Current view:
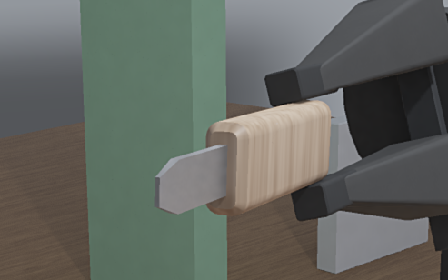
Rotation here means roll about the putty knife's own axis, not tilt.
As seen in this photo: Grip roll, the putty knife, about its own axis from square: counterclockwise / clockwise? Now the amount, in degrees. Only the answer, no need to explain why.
Clockwise, 16 degrees
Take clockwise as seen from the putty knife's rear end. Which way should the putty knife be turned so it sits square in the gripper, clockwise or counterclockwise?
Clockwise
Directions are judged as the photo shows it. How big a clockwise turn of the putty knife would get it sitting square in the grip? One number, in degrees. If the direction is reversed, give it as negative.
-16
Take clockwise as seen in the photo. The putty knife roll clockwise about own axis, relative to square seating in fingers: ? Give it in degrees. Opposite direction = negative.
16
